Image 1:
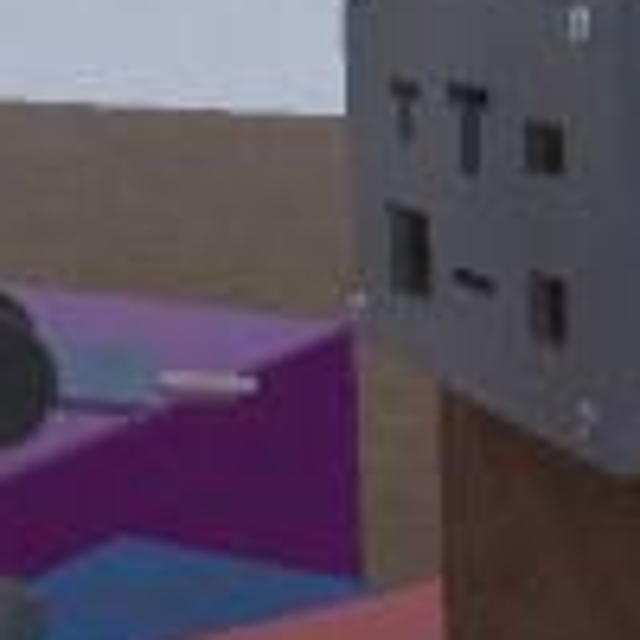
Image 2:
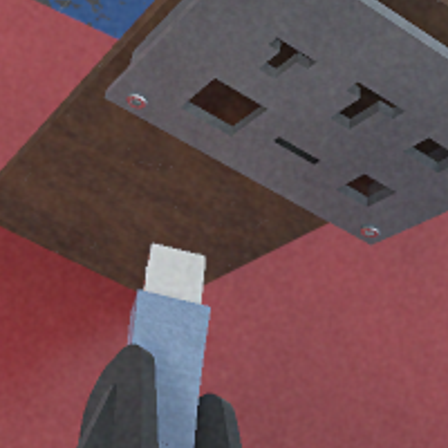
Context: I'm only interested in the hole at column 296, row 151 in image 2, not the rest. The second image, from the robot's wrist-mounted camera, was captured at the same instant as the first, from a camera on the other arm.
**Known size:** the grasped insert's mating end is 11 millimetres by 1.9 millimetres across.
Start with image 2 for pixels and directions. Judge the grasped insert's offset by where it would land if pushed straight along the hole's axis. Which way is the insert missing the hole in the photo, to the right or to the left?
It's missing it to the left.

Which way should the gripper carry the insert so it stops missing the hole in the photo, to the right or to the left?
It should carry it to the right.

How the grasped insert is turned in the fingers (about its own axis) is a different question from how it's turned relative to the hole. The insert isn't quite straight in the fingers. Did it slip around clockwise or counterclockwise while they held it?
It slipped around counterclockwise, 23.0 degrees.

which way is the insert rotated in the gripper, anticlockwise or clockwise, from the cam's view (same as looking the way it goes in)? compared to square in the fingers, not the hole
anticlockwise

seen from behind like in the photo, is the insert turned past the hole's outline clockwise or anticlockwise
anticlockwise

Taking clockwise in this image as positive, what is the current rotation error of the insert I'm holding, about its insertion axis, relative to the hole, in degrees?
-20.5°

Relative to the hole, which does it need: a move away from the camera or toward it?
toward

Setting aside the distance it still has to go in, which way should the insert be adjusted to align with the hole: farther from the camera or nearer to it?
Nearer

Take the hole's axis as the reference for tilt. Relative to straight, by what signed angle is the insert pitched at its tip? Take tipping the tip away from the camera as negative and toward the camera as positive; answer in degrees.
-10.3°

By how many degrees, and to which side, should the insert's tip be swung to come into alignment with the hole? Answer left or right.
5.0 degrees, right

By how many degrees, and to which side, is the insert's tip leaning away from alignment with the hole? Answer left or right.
5.0 degrees, left
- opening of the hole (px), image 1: (474, 281)
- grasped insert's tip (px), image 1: (240, 389)
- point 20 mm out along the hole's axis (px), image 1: (330, 301)
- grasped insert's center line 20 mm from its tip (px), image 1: (94, 379)
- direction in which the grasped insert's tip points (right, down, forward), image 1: [0.93, 0.12, 0.36]
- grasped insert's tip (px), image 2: (178, 252)
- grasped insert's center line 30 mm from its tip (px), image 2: (158, 393)
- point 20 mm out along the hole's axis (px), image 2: (286, 231)
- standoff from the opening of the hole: 26.9 mm
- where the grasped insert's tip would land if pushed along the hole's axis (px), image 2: (202, 145)
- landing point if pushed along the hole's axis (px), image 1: (426, 361)
